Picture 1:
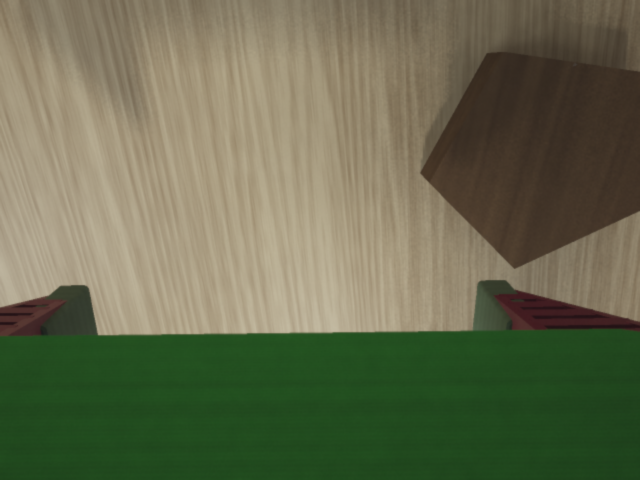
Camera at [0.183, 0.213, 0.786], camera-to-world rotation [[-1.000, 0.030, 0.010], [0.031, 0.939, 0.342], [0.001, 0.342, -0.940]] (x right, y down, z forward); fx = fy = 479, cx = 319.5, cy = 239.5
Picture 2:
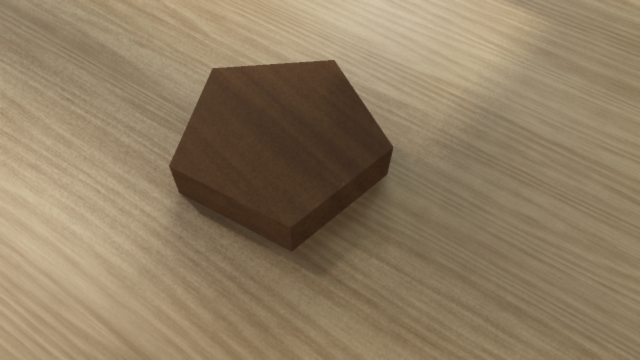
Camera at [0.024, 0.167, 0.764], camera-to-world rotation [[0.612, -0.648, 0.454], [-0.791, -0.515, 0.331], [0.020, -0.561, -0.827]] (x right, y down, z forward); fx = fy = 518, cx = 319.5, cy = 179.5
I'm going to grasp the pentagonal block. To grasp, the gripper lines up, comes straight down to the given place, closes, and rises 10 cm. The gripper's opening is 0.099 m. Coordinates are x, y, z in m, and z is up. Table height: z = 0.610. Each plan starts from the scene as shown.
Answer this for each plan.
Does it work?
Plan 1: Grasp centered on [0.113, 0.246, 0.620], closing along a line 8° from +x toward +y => Yes
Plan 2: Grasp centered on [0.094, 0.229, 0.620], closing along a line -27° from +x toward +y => Yes
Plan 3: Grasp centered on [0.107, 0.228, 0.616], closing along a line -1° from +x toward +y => Yes
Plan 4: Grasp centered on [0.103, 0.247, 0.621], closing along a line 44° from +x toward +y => Yes
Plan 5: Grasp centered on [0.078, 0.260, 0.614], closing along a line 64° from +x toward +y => No
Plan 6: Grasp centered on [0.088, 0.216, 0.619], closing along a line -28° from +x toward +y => No
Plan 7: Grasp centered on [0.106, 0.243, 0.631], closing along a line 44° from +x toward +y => No
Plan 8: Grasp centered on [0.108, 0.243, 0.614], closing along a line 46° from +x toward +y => Yes
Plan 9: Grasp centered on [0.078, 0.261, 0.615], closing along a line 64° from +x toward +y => No
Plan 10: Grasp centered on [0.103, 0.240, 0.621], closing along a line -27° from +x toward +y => Yes
